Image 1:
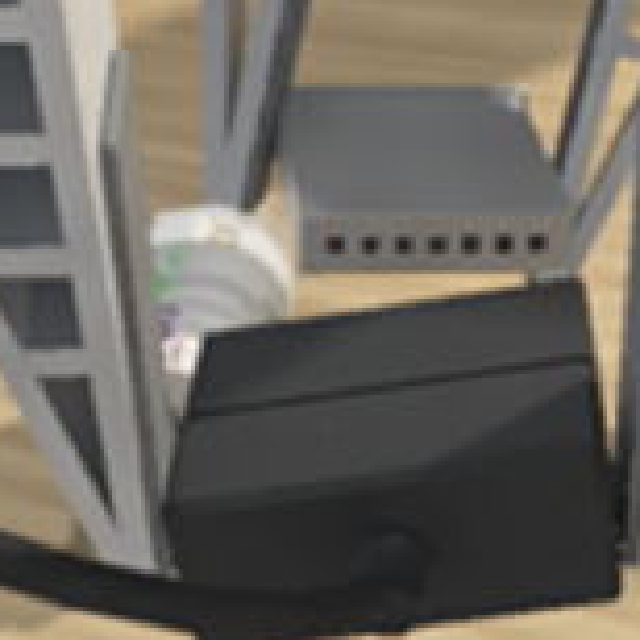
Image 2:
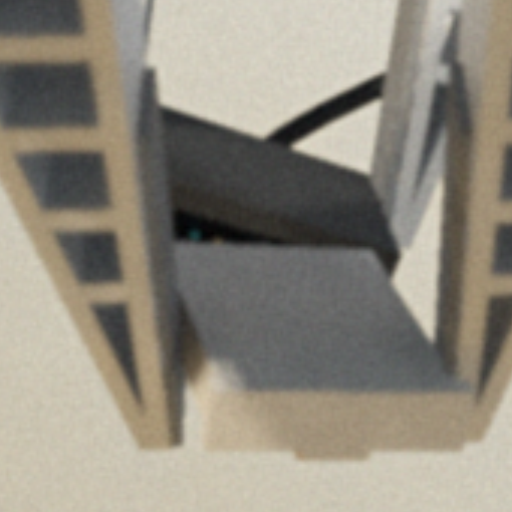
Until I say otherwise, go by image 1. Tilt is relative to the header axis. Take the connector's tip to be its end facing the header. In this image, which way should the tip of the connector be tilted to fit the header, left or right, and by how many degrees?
Left, 8 degrees
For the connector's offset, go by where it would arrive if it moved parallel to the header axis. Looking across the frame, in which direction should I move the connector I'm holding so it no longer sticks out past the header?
To the left.
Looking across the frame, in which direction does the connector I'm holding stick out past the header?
To the right.
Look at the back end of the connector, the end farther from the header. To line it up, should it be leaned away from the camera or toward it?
Toward it
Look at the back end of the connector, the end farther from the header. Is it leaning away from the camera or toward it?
Away
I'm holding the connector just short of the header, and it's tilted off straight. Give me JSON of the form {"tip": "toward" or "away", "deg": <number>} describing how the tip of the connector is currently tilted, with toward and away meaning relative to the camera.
{"tip": "toward", "deg": 2}
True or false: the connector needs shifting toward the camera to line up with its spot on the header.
False
